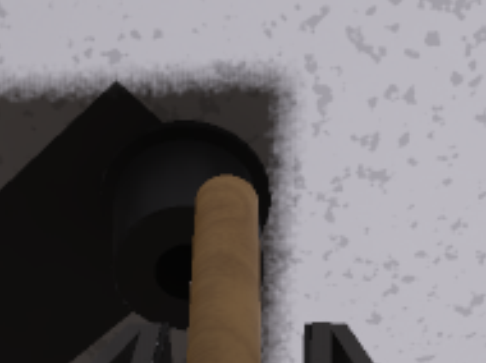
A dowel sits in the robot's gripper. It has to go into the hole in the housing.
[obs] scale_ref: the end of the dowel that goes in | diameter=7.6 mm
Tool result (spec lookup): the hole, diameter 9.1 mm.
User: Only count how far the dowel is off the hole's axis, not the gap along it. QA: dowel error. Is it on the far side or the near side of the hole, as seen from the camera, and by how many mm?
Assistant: Near side, 13.5 mm

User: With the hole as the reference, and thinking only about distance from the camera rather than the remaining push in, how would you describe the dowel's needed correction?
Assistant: Further from the camera

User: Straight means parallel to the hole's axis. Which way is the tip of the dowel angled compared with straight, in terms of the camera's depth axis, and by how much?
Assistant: Away from the camera, 2°

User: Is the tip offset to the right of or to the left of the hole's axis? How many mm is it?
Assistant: 5.4 mm right

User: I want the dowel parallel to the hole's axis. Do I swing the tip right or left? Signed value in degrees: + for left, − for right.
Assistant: 3

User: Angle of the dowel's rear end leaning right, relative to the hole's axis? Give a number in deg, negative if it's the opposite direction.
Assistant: -3

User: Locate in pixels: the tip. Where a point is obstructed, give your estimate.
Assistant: x=227, y=199

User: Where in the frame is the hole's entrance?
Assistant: x=188, y=272

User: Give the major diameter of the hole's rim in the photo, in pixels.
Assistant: 69

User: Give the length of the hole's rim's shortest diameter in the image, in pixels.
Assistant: 56

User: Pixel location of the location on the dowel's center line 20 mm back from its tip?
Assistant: x=225, y=293

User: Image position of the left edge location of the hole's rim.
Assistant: x=154, y=274

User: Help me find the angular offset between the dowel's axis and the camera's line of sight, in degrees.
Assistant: 30

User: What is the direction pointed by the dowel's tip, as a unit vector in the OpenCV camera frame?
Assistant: [-0.02, -0.67, 0.74]

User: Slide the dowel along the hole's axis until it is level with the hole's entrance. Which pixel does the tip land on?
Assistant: x=225, y=181

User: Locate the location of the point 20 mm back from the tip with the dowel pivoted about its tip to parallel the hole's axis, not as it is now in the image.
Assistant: x=235, y=299

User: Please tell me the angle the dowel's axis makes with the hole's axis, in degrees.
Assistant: 4
